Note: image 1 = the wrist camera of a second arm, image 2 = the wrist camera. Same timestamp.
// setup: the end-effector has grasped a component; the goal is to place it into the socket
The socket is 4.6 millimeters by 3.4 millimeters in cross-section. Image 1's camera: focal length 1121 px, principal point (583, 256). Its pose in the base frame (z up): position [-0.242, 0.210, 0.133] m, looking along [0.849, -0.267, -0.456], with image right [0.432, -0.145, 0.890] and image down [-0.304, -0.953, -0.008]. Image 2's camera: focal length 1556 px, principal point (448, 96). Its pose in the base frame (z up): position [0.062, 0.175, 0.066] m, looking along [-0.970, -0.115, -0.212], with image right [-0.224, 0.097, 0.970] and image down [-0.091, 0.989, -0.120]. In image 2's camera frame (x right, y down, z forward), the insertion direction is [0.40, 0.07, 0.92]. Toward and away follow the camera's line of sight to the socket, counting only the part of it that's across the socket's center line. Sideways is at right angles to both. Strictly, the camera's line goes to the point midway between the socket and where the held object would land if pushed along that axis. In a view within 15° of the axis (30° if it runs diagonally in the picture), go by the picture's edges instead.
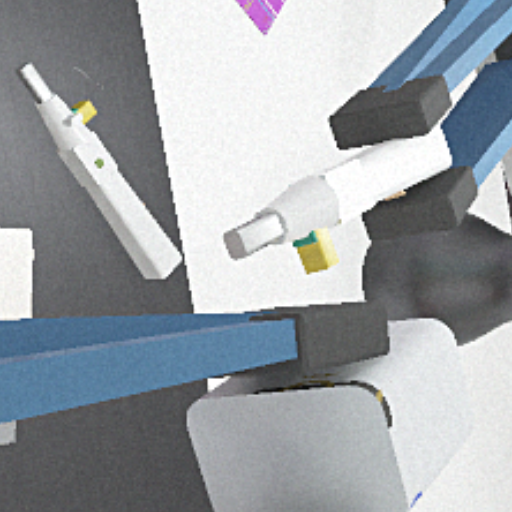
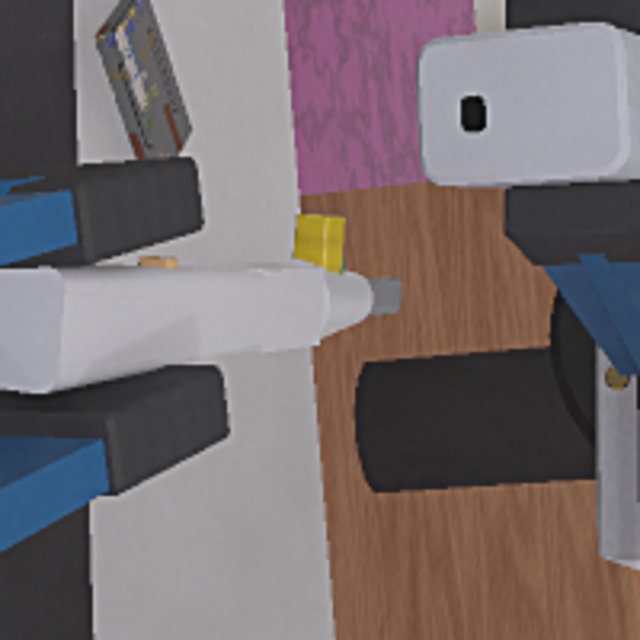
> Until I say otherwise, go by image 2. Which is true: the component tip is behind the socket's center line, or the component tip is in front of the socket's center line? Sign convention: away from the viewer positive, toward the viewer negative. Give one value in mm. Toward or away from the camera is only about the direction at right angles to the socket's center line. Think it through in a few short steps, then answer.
Image 2: tip at (390, 295), socket at (473, 114)
Image 1: tip at (234, 245), socket at (341, 383)
Let g be the gap along the axis, d the offset away from image 2's camera, and s the offset downward in image 2
s ≈ 22.6 mm
In image 2 it looks 6.9 mm out along the axis: 0.38 g + 0.91 d - 0.14 s = 6.9
In image 1 it looks 1.6 mm out along the axis: 0.6 g - 0.71 d + 0.37 s = 1.6
Solving: g = 1.2 mm, d = 10.6 mm
Final answer: 10.6
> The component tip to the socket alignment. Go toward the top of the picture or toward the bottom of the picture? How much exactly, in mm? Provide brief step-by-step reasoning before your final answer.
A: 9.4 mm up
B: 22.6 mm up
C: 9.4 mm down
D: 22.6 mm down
Tip at (390, 295), socket at (473, 114)
Gap along the axis ≈ 1.2 mm
Pushed straight in, it lands at (394, 294)
Its miss has a component of 181.1 px toward the bottom of the picture
Scale that way ≈ 8.02 px/mm
Offset = 181.1 / 8.02 = 22.6 mm
Final answer: B
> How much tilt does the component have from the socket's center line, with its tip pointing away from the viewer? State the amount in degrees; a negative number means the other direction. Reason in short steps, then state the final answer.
Tip at (390, 295)
50 mm back along its center line: (161, 314)
If it were straight, that would be at (166, 320)
The difference has a component of 4.7 px away from the viewer
At about 8.84 px/mm, that's 4.7 / 8.84 = 0.5 mm
Its rear end leans asin(0.5 / 50) = 1° that way, so its tip points toward the viewer
Final answer: -1
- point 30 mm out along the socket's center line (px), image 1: (424, 311)
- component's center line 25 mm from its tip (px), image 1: (317, 203)
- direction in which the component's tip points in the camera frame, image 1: [-0.26, 0.29, -0.92]
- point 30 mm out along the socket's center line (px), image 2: (366, 98)
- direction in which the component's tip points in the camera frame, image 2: [0.41, 0.08, 0.91]
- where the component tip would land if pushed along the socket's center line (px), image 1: (229, 247)
